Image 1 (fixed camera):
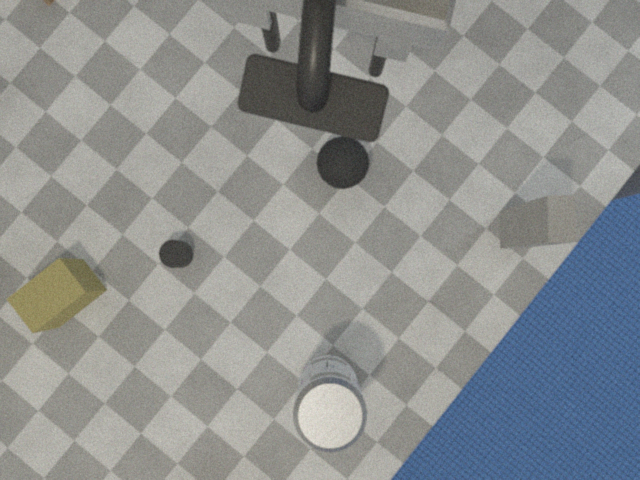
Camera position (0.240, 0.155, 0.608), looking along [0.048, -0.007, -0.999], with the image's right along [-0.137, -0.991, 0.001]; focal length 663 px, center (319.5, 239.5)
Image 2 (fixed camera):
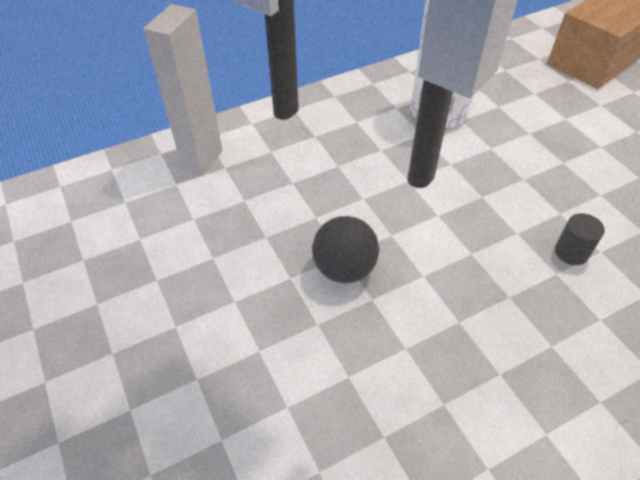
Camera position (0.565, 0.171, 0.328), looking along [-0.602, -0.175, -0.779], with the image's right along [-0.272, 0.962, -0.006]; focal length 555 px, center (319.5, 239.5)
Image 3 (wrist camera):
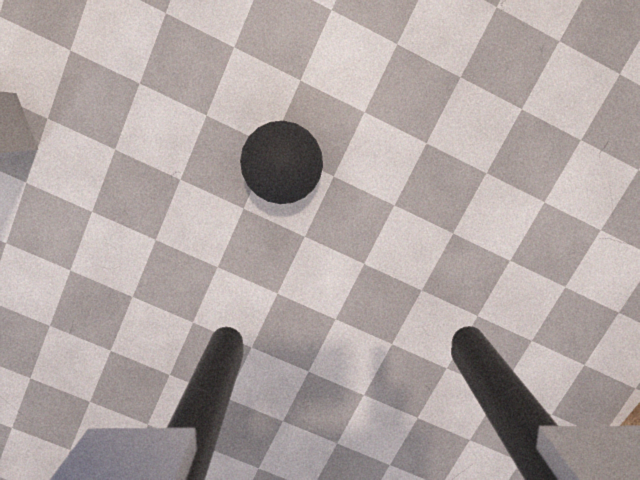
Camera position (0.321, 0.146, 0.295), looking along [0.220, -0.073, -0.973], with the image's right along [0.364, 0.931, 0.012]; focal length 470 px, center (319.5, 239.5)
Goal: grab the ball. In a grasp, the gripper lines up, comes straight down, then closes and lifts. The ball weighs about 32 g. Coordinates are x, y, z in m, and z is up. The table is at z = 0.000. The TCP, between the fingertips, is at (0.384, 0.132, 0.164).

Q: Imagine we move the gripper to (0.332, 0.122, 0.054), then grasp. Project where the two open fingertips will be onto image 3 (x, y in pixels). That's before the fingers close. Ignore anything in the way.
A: (216, 166) and (338, 166)

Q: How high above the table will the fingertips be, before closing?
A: 0.054 m

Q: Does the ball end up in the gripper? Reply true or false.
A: false

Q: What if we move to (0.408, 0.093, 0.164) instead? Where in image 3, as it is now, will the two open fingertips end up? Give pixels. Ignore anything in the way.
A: (161, 449) and (357, 448)

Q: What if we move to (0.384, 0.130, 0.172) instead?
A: (233, 359) and (450, 358)
